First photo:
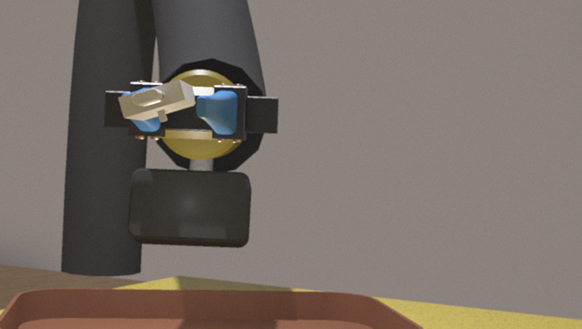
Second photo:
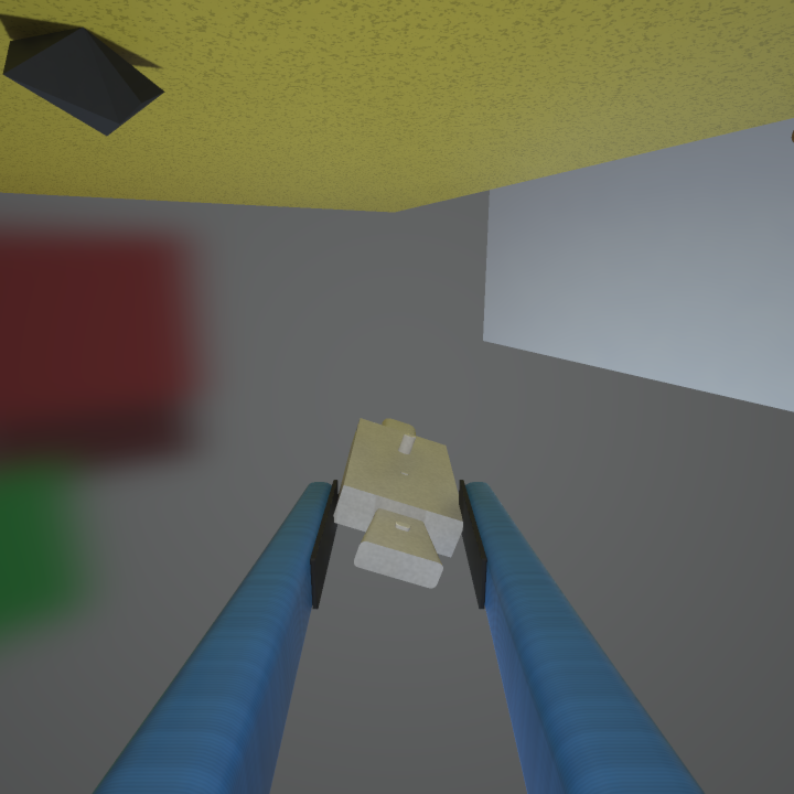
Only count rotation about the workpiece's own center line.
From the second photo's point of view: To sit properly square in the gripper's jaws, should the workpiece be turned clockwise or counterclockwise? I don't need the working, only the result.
counterclockwise
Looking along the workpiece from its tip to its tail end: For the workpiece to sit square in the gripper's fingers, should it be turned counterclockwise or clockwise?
clockwise
